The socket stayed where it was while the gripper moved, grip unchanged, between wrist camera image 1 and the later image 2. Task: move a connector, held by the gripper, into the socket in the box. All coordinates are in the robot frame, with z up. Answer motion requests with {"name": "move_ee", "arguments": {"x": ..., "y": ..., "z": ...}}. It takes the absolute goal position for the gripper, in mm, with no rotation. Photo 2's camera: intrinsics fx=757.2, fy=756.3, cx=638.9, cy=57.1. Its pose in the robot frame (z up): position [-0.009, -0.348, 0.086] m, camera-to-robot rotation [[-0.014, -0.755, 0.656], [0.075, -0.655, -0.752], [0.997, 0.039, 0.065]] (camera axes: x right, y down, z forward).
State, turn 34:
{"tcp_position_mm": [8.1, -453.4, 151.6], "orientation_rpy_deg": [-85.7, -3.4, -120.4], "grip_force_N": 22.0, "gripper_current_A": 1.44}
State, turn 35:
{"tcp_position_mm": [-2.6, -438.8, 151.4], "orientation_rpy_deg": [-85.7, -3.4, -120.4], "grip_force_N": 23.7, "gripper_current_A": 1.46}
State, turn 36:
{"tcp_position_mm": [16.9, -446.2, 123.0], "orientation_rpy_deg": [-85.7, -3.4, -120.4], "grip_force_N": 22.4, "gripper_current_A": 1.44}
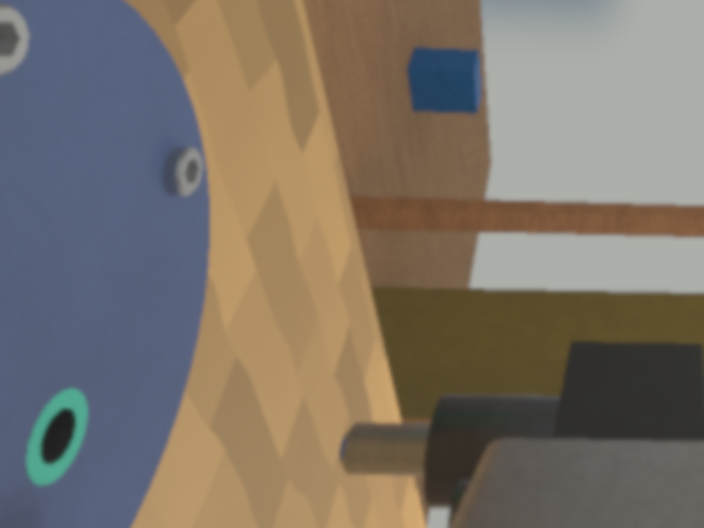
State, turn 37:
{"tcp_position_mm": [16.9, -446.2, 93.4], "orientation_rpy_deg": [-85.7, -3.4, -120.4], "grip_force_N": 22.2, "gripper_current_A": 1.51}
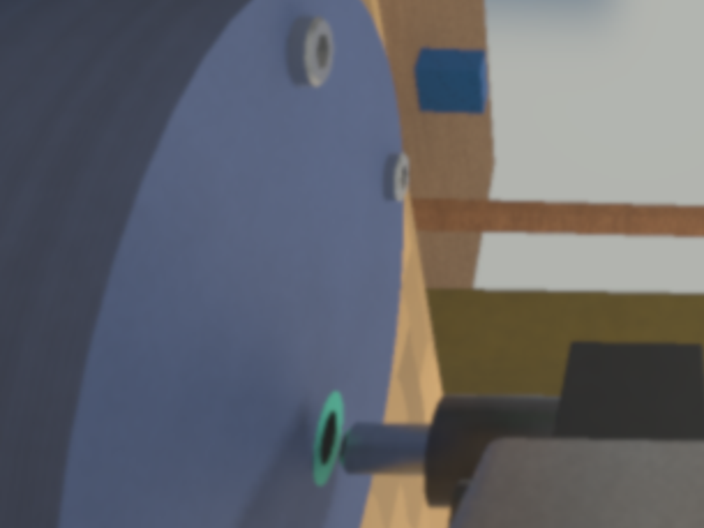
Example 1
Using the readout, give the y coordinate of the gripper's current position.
-446.2 mm

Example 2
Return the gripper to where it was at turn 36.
{"name": "move_ee", "arguments": {"x": 16.9, "y": -446.2, "z": 123.0}}
